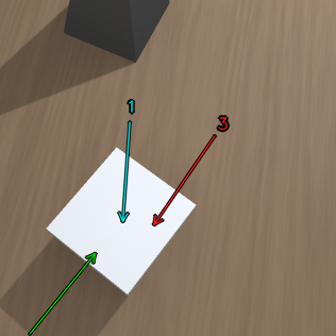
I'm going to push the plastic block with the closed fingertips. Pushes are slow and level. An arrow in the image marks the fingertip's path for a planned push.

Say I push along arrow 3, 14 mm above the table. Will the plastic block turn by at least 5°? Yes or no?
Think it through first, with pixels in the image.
The push goes from (214, 135) to (154, 224).
In the image, it goes mostly down.
The center of mass is at (122, 223).
The push's line passes right of the center of mass.
Pushing down, right of the center of mass, turns it clockwise.
Answer: Yes
